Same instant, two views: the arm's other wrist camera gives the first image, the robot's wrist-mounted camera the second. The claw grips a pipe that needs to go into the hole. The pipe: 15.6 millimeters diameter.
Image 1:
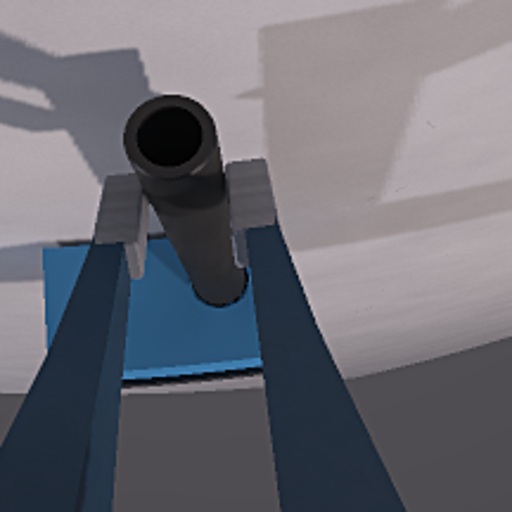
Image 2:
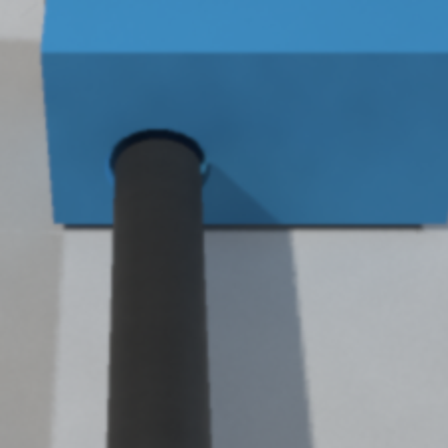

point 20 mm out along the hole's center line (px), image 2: (157, 249)
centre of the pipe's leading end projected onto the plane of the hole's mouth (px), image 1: (219, 281)
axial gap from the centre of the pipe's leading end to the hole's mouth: 1.9 mm
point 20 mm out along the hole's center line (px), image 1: (215, 266)
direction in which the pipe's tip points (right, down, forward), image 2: [0.00, -0.67, 0.74]
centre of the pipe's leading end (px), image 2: (157, 171)
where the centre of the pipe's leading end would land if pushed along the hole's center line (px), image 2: (157, 163)
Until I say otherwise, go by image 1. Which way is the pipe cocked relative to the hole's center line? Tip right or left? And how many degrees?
0 degrees
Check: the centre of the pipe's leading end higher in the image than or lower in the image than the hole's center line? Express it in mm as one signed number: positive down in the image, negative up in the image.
1.0
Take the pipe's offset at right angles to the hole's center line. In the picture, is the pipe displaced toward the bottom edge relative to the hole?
Yes
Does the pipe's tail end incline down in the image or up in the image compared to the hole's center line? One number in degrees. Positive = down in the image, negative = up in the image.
0
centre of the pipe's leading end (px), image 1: (219, 280)
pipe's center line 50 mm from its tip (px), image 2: (158, 402)
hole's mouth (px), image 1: (219, 278)
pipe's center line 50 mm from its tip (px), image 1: (207, 246)
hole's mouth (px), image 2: (157, 167)
